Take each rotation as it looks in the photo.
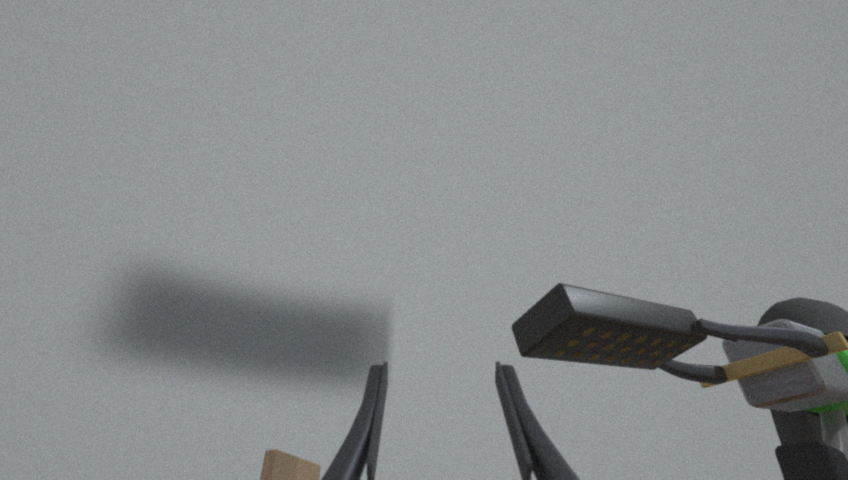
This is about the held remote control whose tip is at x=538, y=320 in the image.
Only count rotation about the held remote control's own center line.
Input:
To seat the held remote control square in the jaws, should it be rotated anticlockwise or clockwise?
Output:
clockwise
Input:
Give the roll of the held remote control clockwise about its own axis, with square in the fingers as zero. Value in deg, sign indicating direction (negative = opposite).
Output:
-10
